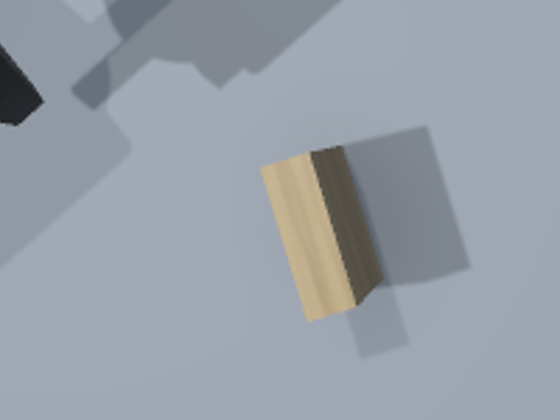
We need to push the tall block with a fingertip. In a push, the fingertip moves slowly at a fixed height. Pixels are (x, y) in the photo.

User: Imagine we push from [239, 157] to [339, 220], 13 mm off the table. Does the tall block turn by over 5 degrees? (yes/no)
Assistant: yes
